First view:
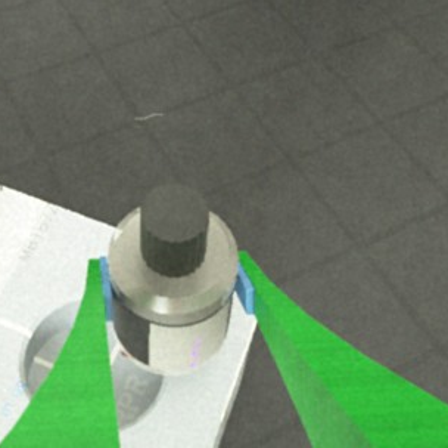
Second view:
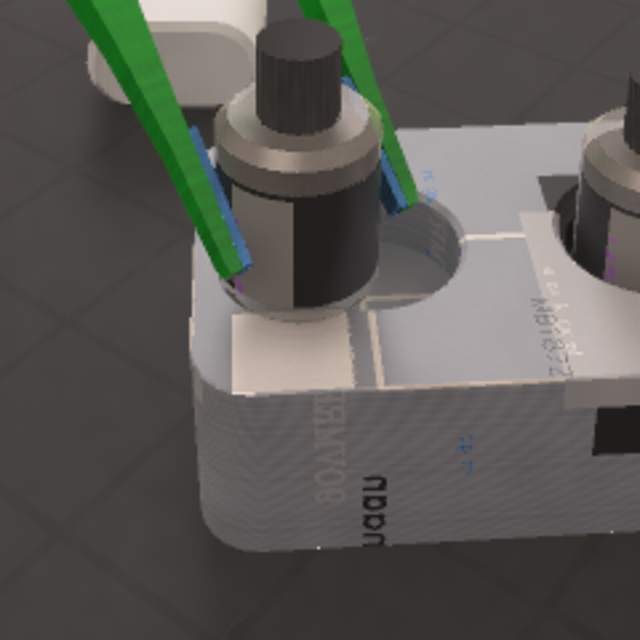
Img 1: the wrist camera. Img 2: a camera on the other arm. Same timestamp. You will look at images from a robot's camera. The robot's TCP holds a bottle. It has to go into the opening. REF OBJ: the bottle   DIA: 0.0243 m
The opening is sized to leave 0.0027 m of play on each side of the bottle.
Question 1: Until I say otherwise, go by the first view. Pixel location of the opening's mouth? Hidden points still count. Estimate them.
(94, 359)
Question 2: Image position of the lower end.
(169, 323)
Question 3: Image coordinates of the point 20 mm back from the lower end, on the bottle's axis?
(171, 275)
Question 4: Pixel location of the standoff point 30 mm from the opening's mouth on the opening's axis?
(92, 285)
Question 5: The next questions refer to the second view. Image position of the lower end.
(297, 278)
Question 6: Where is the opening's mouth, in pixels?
(369, 242)
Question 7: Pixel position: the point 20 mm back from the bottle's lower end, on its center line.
(298, 169)
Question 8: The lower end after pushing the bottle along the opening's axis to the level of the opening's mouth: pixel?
(298, 296)
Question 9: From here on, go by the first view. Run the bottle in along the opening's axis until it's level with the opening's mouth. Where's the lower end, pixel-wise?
(168, 332)
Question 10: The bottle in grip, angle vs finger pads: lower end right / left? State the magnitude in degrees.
2 degrees right
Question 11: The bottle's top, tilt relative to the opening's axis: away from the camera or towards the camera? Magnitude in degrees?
1 degree towards
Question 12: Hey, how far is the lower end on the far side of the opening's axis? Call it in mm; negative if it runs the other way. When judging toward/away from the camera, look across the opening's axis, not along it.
7
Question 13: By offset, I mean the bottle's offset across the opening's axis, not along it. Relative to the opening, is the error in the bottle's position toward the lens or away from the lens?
Away from the lens
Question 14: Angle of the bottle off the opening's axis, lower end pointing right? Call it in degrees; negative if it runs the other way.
2
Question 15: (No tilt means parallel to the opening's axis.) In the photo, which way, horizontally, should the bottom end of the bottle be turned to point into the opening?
Left
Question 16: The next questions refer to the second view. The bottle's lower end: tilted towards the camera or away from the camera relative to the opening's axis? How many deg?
2 degrees towards
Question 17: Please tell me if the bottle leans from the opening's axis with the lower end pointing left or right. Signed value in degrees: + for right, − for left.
-1
